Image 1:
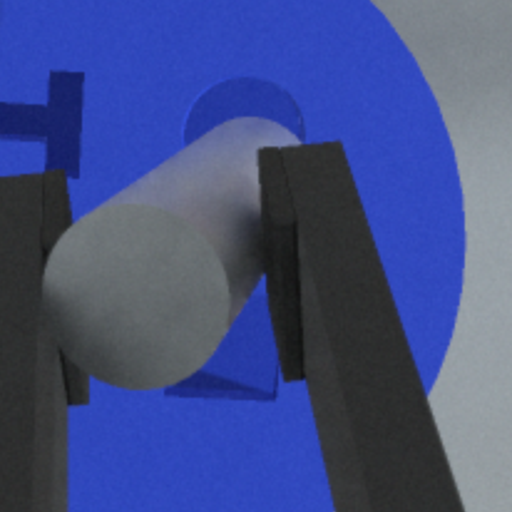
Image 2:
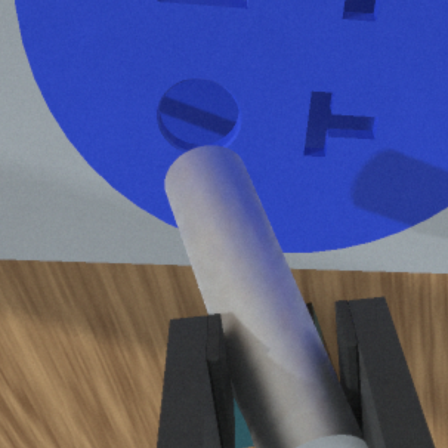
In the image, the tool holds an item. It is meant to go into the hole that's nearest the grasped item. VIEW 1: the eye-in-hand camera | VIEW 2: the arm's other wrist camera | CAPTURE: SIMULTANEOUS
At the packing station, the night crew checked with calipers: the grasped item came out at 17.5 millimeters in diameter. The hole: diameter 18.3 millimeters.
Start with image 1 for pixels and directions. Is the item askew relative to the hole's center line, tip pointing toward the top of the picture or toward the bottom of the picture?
down
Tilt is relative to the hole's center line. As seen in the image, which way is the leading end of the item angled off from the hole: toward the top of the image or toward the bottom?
bottom
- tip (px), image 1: (250, 179)
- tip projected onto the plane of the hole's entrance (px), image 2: (203, 117)
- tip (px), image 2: (205, 180)
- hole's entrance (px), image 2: (199, 118)
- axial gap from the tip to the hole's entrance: 0.0253 m
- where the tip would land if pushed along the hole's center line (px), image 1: (237, 137)
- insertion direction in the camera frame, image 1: [-0.07, -0.34, 0.94]
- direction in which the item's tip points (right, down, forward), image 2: [-0.32, -0.77, 0.55]
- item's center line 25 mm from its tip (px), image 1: (221, 209)
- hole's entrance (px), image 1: (243, 136)
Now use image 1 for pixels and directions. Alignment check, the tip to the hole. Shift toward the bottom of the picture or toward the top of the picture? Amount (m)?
0.0001 m up
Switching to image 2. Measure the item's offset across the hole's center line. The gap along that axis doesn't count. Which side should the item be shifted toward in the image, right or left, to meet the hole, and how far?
Left, 1.0 mm
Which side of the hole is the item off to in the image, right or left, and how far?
Right, 1.0 mm
